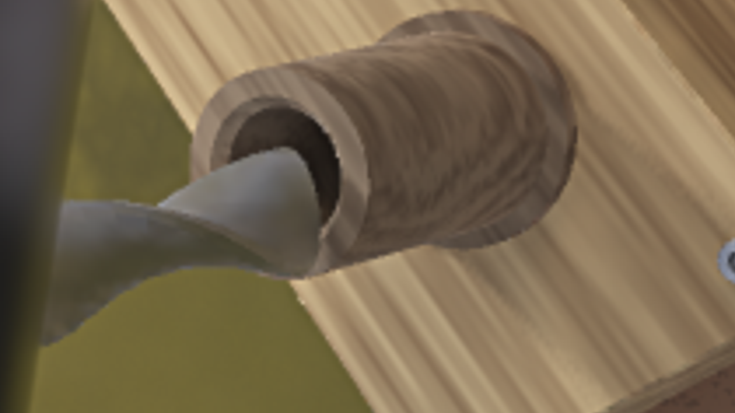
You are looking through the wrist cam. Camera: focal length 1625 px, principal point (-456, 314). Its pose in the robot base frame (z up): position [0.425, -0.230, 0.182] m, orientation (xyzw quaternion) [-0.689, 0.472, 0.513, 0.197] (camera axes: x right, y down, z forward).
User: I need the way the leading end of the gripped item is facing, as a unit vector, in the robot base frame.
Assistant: [-0.01, 0.00, -1.00]
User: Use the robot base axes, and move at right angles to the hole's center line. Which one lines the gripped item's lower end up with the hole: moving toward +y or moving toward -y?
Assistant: +y
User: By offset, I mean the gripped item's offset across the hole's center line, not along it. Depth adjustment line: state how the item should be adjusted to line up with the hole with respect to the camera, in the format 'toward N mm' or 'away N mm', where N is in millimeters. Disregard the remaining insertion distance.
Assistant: away 4 mm
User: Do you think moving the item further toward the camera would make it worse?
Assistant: Yes
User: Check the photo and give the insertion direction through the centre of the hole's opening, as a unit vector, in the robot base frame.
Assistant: [0.00, 0.00, -1.00]
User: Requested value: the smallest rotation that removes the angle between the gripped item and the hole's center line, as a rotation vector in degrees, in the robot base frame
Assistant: [0, -1, 0]
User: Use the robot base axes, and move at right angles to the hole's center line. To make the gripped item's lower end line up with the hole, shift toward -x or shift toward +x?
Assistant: +x
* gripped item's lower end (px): (294, 210)
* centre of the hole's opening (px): (274, 175)
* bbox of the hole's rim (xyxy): [220, 108, 332, 241]
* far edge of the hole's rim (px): (223, 189)
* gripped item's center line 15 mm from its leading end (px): (180, 239)
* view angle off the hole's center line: 42.2°
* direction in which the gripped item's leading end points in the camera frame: [0.89, -0.21, 0.40]
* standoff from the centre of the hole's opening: 3 mm
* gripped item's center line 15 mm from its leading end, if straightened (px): (180, 240)
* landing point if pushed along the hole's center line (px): (314, 205)
